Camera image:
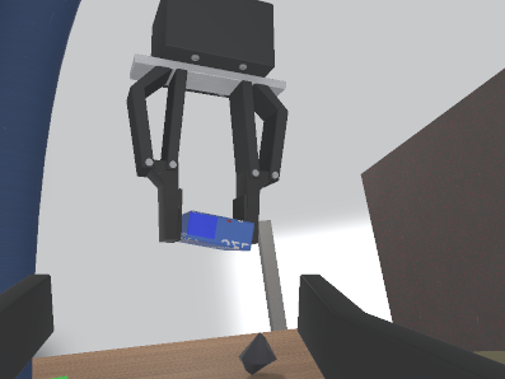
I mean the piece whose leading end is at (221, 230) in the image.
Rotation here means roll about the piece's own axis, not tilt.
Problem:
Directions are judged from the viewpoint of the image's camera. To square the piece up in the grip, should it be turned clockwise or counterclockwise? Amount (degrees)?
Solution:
counterclockwise, 8 deg
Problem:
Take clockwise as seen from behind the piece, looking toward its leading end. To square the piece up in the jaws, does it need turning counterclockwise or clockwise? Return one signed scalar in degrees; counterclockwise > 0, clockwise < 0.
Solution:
-8
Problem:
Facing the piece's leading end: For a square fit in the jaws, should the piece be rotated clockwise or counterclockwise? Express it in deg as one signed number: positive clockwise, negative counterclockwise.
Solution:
-8
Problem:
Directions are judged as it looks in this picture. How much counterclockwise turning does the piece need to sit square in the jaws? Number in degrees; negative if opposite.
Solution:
8
